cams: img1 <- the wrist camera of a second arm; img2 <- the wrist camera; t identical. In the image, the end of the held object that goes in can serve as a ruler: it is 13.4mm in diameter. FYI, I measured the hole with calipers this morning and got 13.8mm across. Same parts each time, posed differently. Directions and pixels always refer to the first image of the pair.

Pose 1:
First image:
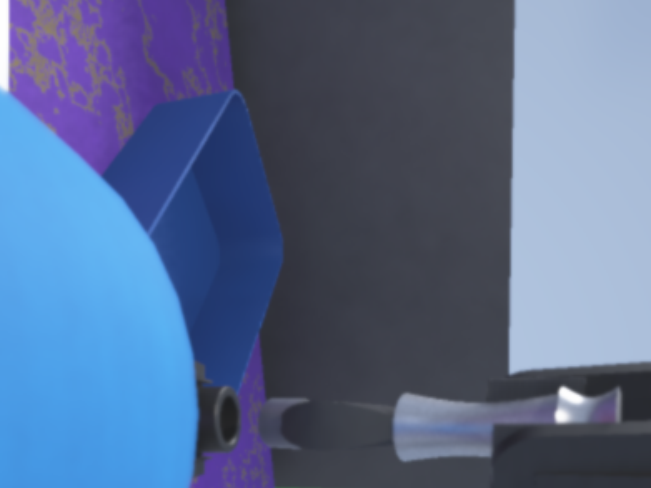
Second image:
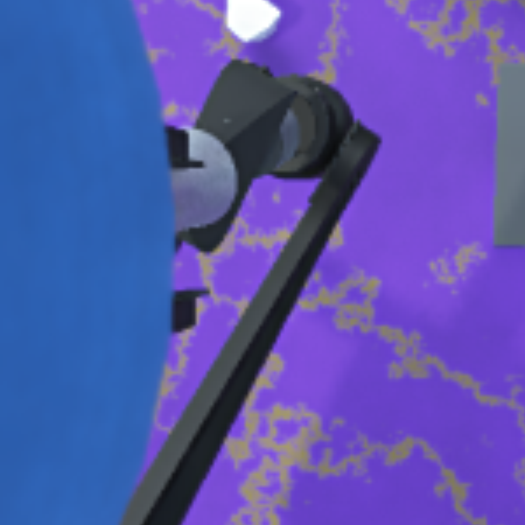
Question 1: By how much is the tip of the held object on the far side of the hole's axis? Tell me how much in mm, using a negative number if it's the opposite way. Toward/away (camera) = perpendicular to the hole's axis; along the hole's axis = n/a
-1.5

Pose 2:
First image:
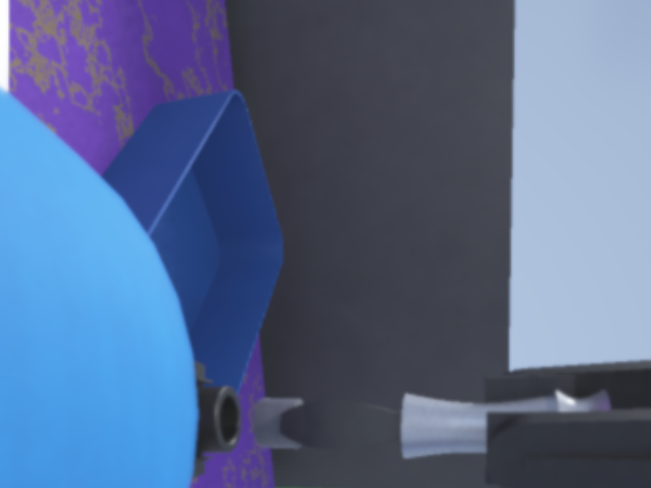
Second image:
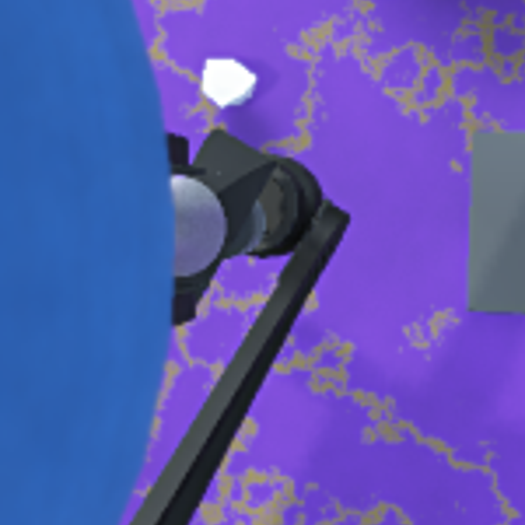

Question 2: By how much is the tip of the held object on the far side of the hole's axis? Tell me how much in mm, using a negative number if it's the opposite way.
-3.6

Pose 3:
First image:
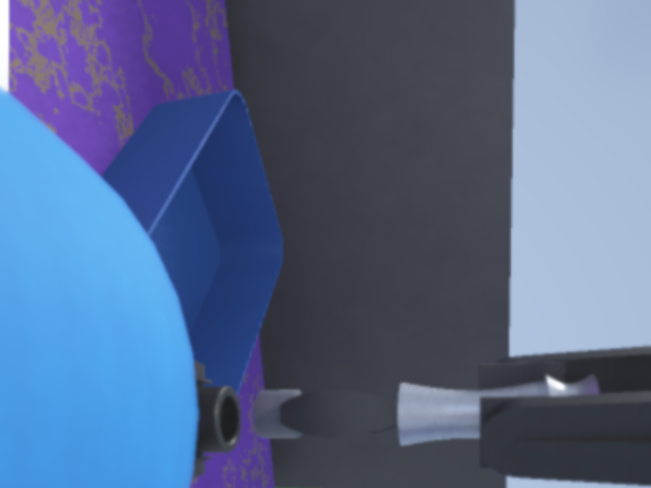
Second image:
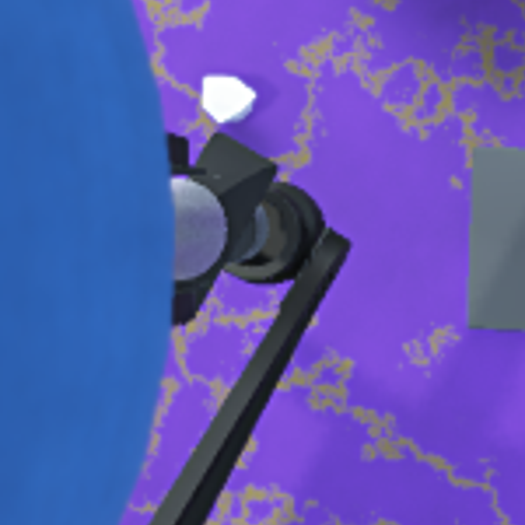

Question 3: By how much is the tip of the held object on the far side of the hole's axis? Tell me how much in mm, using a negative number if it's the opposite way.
+0.5

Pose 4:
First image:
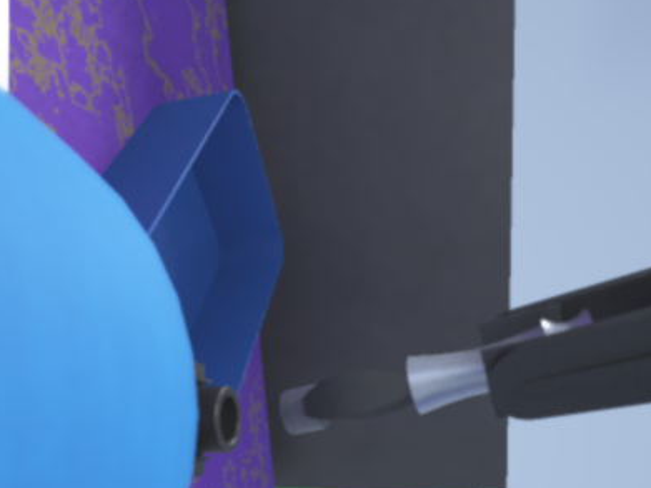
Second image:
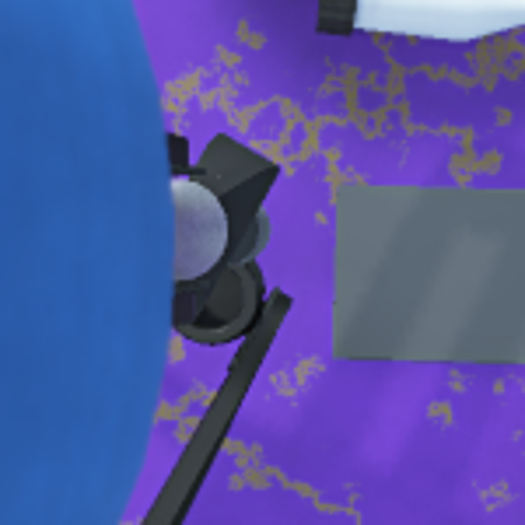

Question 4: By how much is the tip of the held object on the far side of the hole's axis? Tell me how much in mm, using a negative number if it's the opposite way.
+15.2

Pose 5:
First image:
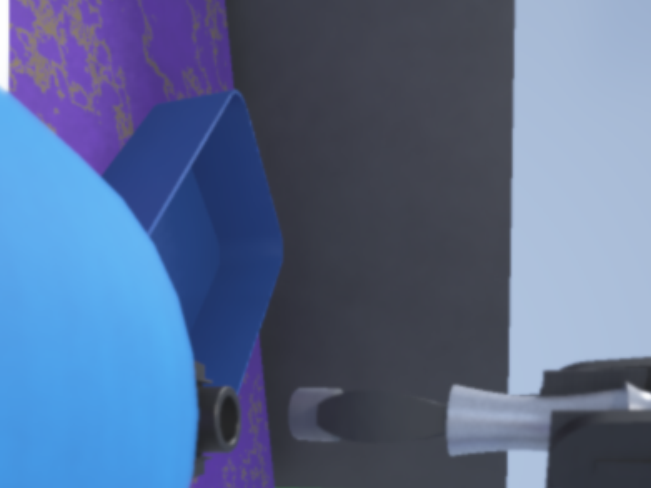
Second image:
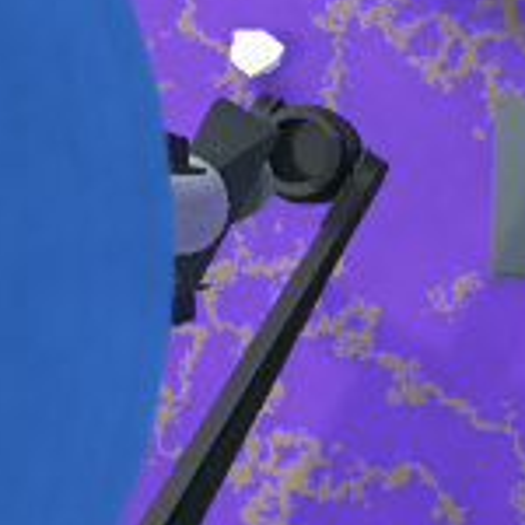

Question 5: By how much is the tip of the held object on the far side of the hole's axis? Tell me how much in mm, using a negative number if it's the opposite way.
-9.2
